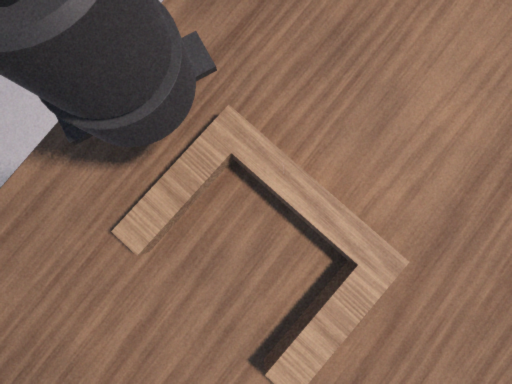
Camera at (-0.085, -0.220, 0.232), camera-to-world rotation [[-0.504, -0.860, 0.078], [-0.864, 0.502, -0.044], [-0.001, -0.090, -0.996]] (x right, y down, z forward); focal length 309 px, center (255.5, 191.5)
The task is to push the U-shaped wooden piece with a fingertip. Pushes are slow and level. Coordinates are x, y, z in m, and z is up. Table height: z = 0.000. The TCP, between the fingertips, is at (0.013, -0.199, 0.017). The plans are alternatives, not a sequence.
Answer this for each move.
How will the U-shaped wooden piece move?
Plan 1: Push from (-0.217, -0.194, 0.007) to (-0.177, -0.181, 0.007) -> It slides, and turns clockwise by about 10° (seen from above).
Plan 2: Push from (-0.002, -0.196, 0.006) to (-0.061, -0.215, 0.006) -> It slides along with almost no turn.
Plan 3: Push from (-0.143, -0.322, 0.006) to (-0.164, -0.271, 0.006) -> It slides, and turns clockwise by about 15° (seen from above).
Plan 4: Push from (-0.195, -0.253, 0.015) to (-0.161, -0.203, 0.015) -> It slides, and turns clockwise by about 15° (seen from above).
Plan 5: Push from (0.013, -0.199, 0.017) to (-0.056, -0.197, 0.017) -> It slides, and turns counterclockwise by about 10° (seen from above).
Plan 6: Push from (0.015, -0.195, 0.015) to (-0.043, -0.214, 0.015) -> It slides along with almost no turn.
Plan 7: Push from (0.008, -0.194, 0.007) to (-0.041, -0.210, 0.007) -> It slides along with almost no turn.
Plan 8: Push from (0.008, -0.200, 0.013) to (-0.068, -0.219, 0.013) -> It slides along with almost no turn.
